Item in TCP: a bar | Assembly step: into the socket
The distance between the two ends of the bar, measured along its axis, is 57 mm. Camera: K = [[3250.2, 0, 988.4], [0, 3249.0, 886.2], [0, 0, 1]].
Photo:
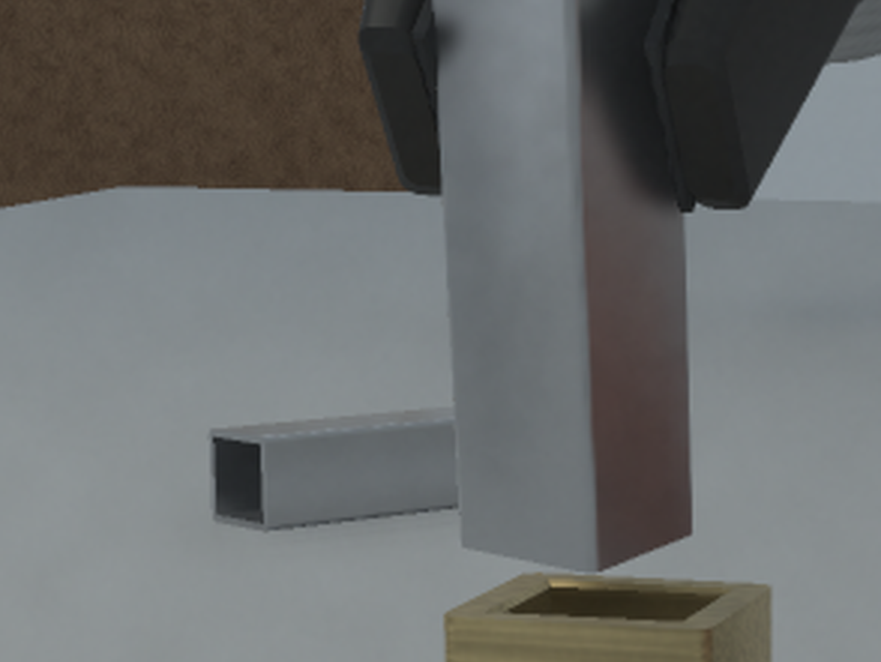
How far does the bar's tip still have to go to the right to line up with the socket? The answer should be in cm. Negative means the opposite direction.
0.29
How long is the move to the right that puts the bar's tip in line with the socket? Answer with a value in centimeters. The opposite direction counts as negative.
0.29
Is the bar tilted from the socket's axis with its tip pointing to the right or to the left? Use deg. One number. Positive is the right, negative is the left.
1
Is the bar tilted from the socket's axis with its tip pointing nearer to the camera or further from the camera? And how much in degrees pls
8° further
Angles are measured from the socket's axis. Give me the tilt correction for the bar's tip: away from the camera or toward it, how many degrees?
Toward the camera, 8°
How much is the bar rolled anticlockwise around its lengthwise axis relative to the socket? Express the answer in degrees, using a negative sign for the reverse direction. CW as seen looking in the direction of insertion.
-21
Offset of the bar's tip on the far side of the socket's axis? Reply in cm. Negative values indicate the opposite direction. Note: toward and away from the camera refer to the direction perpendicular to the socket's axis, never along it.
0.12
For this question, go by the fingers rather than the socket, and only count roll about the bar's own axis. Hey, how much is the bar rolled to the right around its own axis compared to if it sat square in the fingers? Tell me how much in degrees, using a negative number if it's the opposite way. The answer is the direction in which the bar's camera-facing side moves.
-21
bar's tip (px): x=577, y=539
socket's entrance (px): x=612, y=599
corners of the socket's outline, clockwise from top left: x=493, y=611, x=551, y=580, x=726, y=589, x=677, y=620
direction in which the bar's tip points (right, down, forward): [-0.01, 0.92, 0.39]
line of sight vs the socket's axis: 80°
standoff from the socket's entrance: 0.52 cm
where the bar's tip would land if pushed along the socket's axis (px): x=578, y=597
